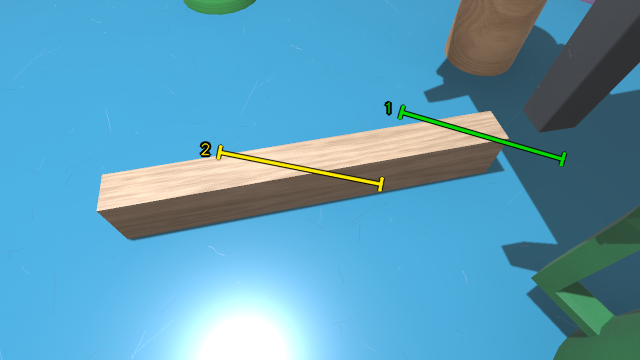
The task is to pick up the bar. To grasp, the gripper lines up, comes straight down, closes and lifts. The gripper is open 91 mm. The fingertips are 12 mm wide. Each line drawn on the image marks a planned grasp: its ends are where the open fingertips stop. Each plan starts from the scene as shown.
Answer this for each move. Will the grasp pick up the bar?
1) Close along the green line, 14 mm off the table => No.
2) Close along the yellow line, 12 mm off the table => No.
